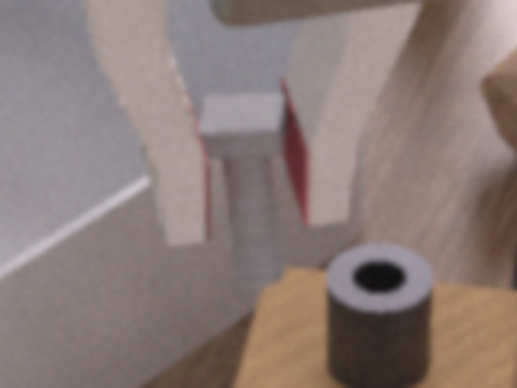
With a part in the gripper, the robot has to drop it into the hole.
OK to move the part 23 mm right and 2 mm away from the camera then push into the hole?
Not yet. Swing the part's back end 5° right and 9° towards the camera, pivoting on its leading end. Then make that move, and guide it straight in.
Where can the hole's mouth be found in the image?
[379, 277]
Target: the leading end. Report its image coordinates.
[260, 275]
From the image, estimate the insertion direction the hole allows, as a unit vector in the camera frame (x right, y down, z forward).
[0.02, 0.80, 0.60]
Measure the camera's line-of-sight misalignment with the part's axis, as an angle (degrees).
61
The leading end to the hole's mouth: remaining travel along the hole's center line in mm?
2 mm
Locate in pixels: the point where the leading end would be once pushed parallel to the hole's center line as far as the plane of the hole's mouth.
[260, 284]
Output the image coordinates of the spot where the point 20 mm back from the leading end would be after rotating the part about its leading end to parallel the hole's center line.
[259, 192]
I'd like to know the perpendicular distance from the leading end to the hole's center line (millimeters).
23
